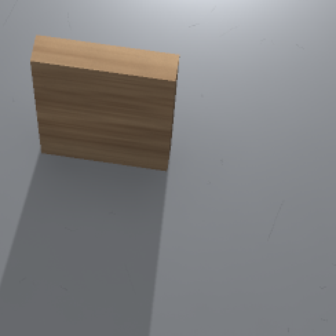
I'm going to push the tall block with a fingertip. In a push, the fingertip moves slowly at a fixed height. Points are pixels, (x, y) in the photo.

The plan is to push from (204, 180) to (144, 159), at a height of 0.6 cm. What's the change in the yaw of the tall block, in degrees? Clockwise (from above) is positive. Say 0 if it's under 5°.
0
